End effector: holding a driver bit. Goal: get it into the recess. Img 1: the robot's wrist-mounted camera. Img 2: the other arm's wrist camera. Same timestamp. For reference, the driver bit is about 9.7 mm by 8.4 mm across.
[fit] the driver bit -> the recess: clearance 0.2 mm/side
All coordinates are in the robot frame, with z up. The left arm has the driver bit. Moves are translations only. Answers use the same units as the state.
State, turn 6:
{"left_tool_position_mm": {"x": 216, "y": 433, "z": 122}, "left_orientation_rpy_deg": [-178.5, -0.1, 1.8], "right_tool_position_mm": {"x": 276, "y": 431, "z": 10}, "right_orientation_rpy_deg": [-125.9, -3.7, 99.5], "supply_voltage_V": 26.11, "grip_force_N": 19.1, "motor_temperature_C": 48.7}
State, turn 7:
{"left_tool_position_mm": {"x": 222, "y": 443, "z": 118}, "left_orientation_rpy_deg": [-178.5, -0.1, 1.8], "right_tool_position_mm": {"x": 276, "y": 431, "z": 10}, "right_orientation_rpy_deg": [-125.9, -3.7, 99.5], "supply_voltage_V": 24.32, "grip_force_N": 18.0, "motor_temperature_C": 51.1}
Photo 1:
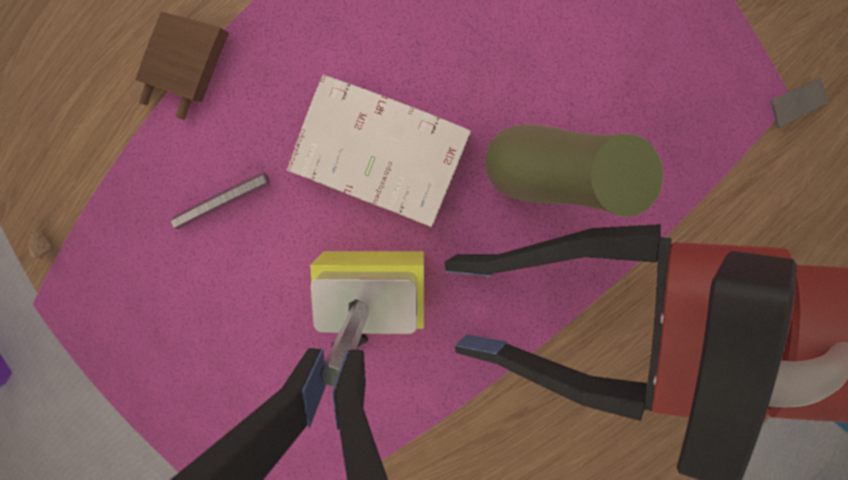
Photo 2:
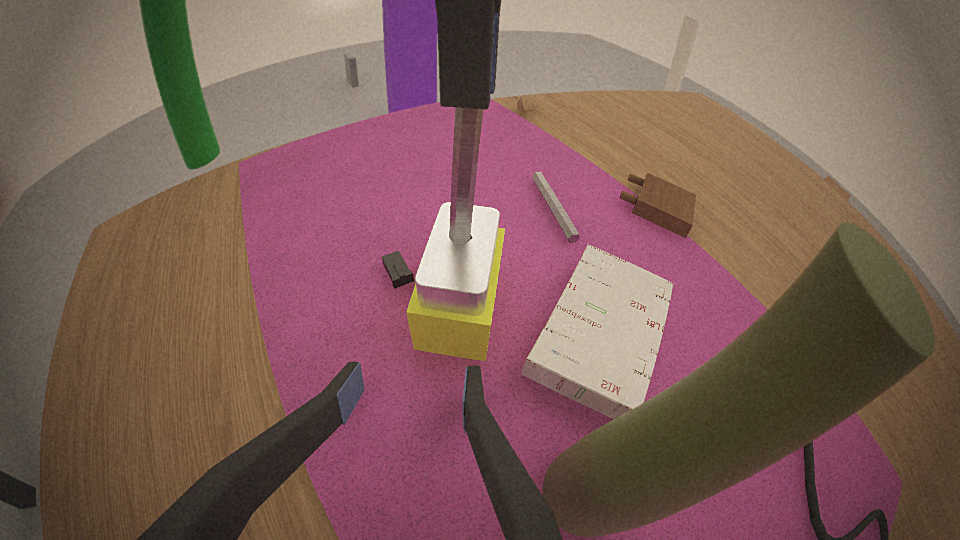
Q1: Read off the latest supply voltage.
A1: 24.32 V

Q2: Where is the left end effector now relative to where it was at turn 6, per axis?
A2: {"x": 6, "y": 10, "z": -4}

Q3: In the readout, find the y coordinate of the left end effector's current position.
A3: 443
